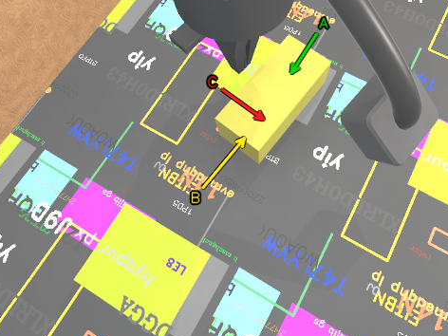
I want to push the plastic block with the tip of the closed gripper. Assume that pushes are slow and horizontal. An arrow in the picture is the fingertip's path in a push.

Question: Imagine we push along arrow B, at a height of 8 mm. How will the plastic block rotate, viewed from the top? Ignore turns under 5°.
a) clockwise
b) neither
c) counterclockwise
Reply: b
